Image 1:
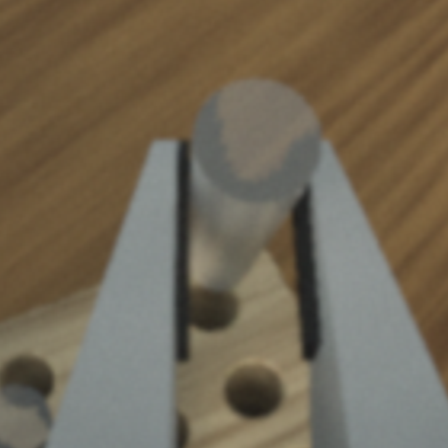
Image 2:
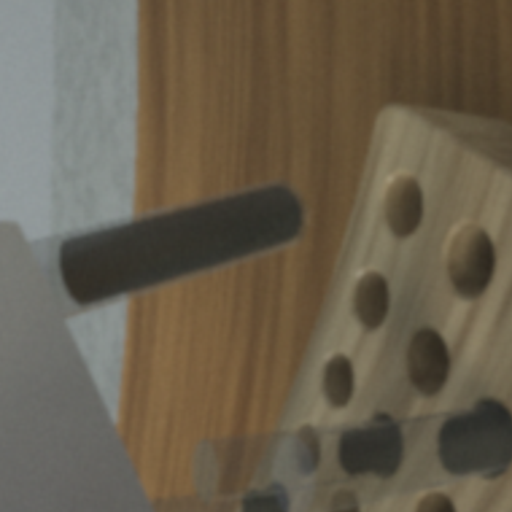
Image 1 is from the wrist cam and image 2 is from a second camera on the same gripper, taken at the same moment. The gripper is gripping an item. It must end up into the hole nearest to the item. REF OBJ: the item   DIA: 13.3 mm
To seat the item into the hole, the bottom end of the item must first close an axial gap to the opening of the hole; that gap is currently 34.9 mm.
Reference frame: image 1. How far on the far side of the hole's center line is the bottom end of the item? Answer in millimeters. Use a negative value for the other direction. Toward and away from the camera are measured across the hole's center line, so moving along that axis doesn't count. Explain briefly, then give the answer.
Image 1: tip at (220, 259), hole at (210, 304)
Image 2: tip at (286, 211), hole at (400, 205)
Let g be the gap along the axis, d the offset away from image 1's camera, and s the offset to the right in image 1
s ≈ 2.1 mm
In image 1 it looks 9.4 mm out along the axis: 0.39 g + 0.92 d - 0.01 s = 9.4
In image 2 it looks 23.1 mm out along the axis: 0.75 g + 0.43 d - 0.51 s = 23.1
Solving: g = 34.8 mm, d = -4.5 mm
=> -4.5

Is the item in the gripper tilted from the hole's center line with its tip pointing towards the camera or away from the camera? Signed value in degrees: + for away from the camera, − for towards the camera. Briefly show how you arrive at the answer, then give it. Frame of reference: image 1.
Tip at (220, 259)
50 mm back along its center line: (235, 212)
If it were straight, that would be at (223, 117)
The difference has a component of 85.9 px towards the camera
At about 5.53 px/mm, that's 85.9 / 5.53 = 15.5 mm
Its rear end leans asin(15.5 / 50) = 18° that way, so its tip points away from the camera
=> 18

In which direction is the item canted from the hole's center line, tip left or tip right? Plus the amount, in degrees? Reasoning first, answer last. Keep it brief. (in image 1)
Tip at (220, 259)
50 mm back along its center line: (235, 212)
If it were straight, that would be at (223, 117)
The difference has a component of 12.1 px right
At about 6.61 px/mm, that's 12.1 / 6.61 = 1.8 mm
Its rear end leans asin(1.8 / 50) = 2° that way, so its tip points left
=> Left, 2°
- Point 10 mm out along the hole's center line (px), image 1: (210, 288)
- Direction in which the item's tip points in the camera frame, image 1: [-0.02, 0.32, 0.95]
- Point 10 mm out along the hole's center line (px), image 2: (368, 204)
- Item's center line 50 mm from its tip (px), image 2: (67, 274)
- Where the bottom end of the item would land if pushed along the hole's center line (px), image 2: (413, 215)
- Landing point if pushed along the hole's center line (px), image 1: (218, 321)
